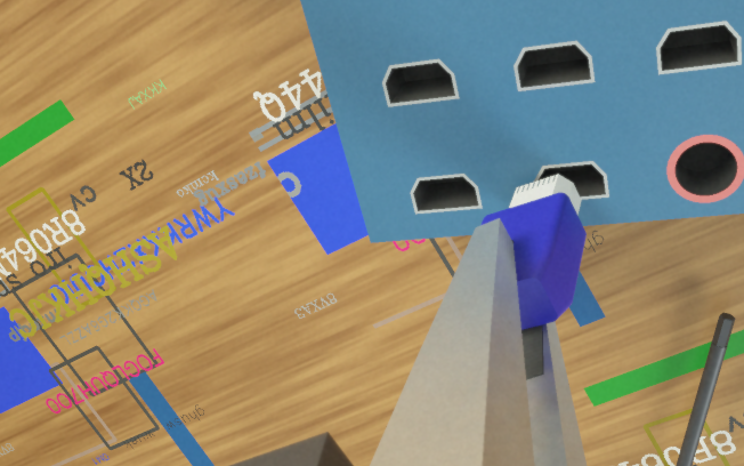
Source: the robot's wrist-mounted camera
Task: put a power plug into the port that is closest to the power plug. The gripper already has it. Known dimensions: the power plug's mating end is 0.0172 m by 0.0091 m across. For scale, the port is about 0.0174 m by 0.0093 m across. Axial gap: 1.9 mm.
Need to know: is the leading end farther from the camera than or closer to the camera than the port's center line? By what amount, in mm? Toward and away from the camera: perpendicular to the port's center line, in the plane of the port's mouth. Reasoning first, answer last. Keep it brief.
Leading end at (544, 194), port at (570, 182)
Gap along the axis ≈ 1.9 mm
Pushed straight in, it lands at (545, 191)
Its miss has a component of 13.1 px farther from the camera
Scale that way ≈ 3.35 px/mm
Offset = 13.1 / 3.35 = 3.9 mm
=> farther, 3.9 mm
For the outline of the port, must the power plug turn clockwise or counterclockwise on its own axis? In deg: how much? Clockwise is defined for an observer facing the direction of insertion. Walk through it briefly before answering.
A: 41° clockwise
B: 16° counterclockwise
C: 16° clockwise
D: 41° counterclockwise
Across its leading end, its midline runs from (515, 204) to (574, 185)
Matched to the port, that would run from (512, 196) to (577, 193)
So it's rolled about 16° counterclockwise
=> C
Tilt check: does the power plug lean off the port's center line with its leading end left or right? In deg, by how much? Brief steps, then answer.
Leading end at (544, 194)
30 mm back along its center line: (524, 258)
If it were straight, that would be at (533, 257)
The difference has a component of 8.9 px left
At about 4.37 px/mm, that's 8.9 / 4.37 = 2.0 mm
Its rear end leans asin(2.0 / 30) = 4° that way, so its leading end points right
=> right, 4°
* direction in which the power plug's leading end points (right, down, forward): [0.22, -0.48, 0.85]
